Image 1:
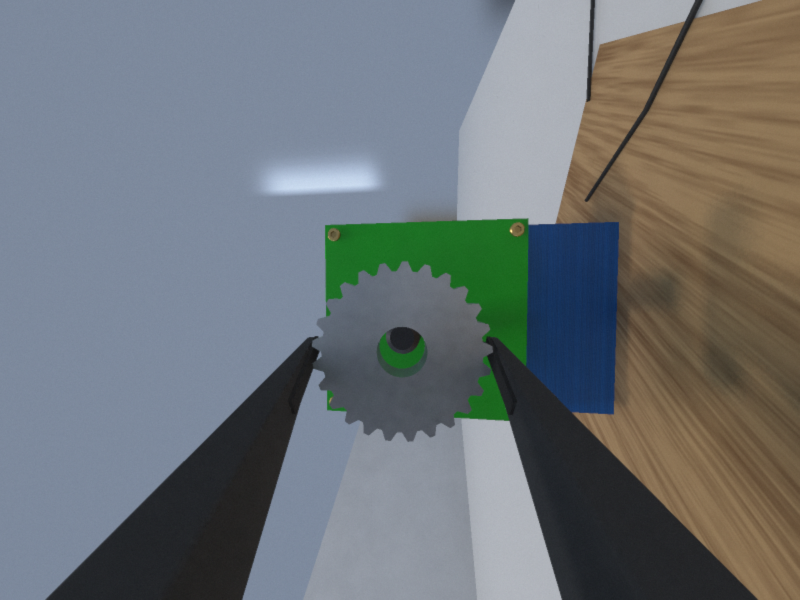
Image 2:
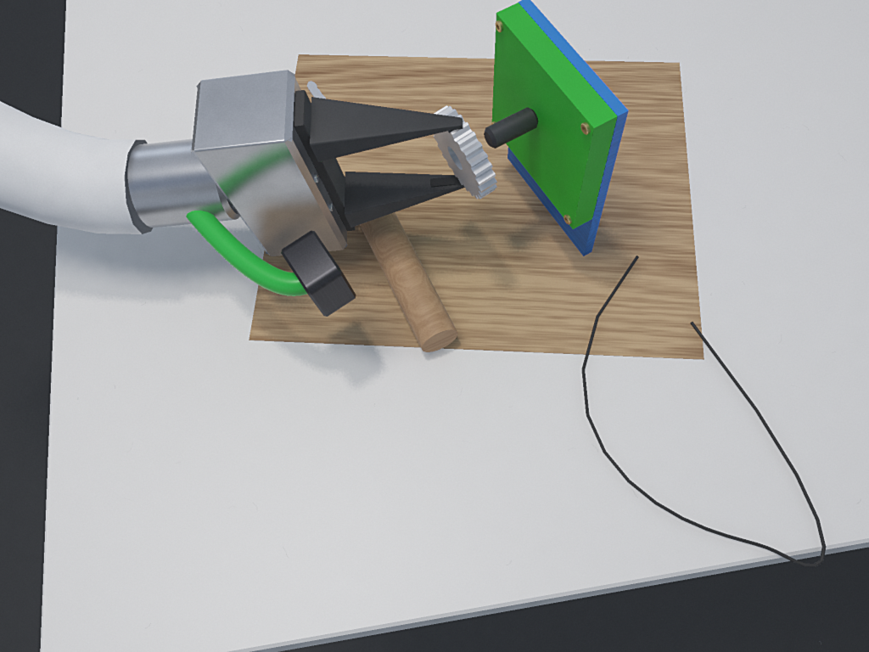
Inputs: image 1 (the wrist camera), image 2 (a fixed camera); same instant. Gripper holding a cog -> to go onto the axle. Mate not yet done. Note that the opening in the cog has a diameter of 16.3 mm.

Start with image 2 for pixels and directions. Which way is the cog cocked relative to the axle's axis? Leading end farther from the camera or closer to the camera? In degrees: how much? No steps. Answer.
closer, 5°

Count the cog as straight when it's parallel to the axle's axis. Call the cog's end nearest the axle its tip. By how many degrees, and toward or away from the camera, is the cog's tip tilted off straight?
5 degrees, toward the camera.
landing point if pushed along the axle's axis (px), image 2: (487, 139)

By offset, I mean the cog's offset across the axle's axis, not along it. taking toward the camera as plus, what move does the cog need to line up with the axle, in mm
+2 mm

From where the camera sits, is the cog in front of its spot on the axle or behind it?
behind
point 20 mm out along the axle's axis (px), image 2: (459, 153)
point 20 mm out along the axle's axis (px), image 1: (394, 348)
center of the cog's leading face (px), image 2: (470, 148)
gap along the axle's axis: 12 mm
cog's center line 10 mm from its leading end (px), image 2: (456, 156)

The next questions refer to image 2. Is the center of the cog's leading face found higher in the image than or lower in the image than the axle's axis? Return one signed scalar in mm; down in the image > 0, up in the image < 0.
0

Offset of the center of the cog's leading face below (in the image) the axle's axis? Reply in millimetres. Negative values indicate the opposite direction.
0
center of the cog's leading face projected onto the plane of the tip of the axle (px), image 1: (405, 340)
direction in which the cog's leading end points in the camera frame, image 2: [0.84, -0.54, 0.08]
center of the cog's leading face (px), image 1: (402, 346)
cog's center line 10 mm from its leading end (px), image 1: (402, 351)
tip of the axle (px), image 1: (402, 337)
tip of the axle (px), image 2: (488, 139)

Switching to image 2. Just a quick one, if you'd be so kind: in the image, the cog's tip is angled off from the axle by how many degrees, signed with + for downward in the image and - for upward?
-5°
